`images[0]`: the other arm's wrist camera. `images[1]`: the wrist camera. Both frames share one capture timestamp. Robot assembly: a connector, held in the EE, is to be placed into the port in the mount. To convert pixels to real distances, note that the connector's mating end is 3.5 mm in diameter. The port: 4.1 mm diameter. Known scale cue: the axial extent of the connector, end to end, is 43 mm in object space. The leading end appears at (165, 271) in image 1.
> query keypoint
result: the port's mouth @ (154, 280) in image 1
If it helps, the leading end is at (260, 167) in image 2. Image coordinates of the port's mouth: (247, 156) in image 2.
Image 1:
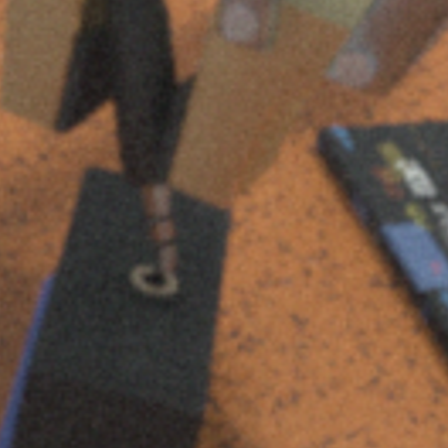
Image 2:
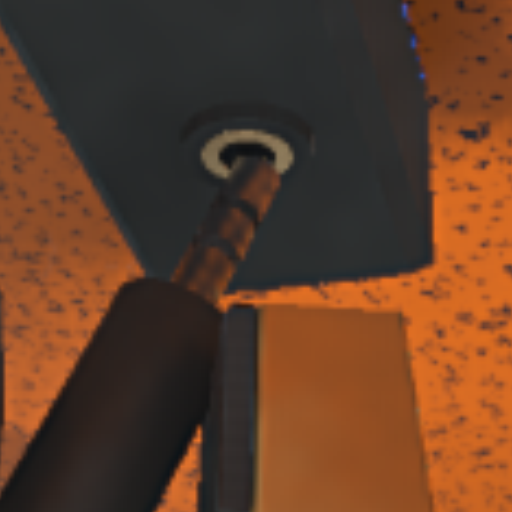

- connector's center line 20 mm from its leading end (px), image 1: (149, 133)
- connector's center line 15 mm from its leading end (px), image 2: (171, 333)
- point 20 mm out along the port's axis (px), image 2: (238, 409)
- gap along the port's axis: 1 mm
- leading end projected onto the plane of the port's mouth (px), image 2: (260, 149)
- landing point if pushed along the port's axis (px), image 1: (162, 280)
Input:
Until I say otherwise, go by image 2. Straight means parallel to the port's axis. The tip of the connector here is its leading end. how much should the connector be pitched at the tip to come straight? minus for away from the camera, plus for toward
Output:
+4°
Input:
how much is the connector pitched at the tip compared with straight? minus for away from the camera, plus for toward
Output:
-4°
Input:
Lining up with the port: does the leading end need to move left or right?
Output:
left
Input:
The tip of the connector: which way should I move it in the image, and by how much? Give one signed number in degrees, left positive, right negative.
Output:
21°
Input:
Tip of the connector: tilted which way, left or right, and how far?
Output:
21° to the right
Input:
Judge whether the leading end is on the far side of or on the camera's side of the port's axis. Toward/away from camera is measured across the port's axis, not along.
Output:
camera's side
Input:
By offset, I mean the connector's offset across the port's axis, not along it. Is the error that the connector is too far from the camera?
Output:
No
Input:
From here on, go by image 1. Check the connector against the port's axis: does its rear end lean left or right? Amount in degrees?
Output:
20° left
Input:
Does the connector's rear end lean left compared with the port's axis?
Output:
yes
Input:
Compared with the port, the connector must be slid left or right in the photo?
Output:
Left
